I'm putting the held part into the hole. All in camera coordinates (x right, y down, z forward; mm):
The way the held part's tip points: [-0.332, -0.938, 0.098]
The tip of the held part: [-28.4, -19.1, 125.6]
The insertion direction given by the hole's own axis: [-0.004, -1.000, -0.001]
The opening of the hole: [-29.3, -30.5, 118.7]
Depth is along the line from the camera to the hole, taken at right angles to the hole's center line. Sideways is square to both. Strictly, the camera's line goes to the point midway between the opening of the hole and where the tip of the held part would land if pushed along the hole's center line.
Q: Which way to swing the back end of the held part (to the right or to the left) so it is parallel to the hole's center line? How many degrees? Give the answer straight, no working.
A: 17° left

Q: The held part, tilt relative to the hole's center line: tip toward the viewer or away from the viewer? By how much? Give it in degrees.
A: 10° away

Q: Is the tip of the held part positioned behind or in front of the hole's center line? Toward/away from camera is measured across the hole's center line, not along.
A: Behind

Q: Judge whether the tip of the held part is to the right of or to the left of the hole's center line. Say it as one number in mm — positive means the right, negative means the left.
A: +2.3
